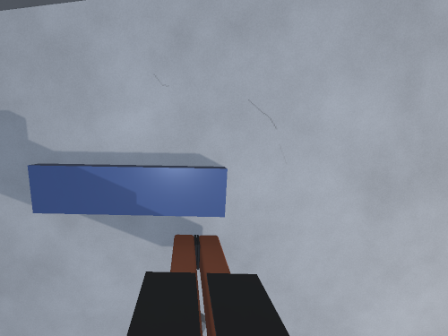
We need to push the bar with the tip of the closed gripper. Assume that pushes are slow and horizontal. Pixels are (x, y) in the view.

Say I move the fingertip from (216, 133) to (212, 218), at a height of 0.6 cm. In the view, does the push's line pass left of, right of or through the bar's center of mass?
Right of it

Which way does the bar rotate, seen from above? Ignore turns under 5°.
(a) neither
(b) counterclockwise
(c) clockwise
c
